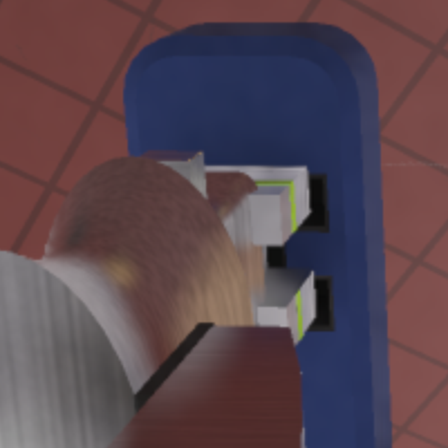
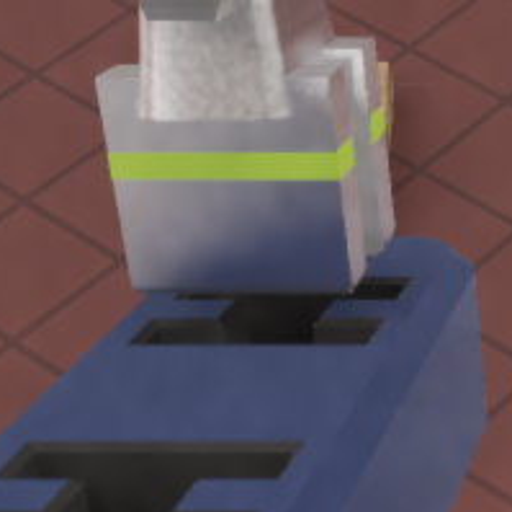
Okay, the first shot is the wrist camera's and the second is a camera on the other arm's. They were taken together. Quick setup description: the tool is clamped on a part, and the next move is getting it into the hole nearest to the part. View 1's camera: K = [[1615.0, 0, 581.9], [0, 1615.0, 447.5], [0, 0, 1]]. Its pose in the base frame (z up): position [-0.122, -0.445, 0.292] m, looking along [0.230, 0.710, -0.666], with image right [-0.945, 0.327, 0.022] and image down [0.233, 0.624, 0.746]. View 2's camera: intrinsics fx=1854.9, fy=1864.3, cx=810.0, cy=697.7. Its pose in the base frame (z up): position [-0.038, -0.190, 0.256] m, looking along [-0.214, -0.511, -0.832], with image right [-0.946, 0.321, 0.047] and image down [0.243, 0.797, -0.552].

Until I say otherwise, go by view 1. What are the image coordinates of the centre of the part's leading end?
[237, 239]
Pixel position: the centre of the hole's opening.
[250, 253]
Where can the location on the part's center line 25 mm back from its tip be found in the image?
[189, 289]
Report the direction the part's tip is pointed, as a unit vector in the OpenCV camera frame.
[0.02, -0.35, 0.94]
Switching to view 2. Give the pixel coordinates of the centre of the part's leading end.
[271, 264]
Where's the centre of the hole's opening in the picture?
[277, 308]
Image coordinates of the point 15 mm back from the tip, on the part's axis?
[247, 98]
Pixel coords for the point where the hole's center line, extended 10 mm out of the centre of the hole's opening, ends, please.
[261, 200]
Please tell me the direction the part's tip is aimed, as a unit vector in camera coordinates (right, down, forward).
[0.00, 0.88, 0.48]
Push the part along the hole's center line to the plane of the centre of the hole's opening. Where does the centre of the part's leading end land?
[276, 300]
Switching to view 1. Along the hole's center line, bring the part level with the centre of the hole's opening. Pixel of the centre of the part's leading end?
[243, 233]
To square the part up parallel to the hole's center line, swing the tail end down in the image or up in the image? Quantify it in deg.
0°
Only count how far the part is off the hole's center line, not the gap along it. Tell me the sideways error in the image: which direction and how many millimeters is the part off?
Left, 1 mm
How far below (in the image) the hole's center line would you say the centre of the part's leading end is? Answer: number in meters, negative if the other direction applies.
-0.003
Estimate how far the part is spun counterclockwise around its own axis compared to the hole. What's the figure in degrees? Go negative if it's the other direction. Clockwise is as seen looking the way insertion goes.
0
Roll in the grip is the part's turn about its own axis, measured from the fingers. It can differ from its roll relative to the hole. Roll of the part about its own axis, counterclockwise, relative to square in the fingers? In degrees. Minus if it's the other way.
0
